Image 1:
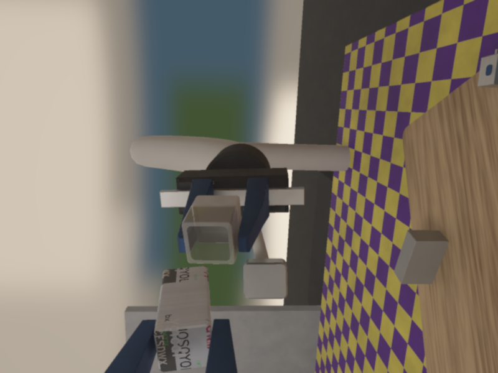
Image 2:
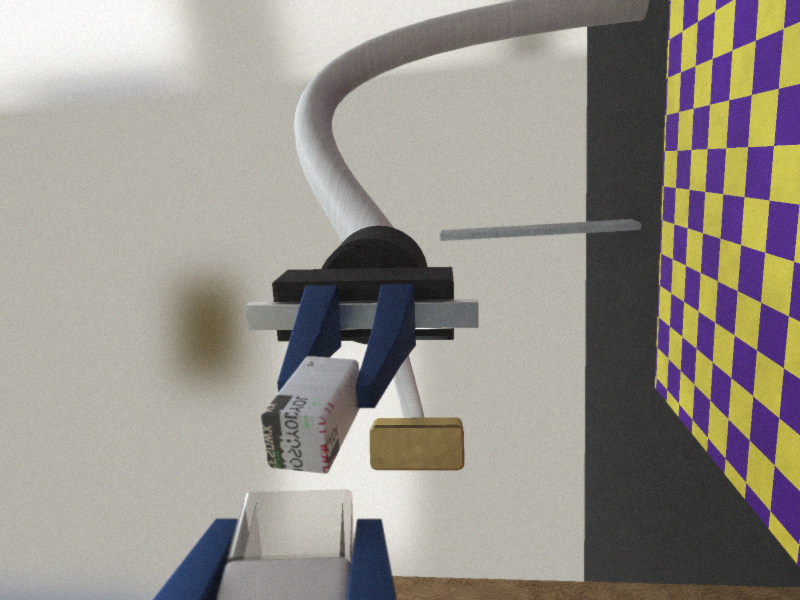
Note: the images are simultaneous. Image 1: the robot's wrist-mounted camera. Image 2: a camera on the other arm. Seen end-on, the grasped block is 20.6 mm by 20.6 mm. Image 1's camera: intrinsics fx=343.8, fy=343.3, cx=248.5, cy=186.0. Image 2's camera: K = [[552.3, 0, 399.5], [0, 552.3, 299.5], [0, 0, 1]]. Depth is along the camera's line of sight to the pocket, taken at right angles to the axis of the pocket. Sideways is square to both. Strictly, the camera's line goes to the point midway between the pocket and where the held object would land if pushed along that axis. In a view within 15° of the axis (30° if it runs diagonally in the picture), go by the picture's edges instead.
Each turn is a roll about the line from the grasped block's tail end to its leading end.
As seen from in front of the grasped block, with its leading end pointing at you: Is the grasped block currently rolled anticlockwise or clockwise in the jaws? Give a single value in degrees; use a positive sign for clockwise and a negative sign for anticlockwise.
0.6
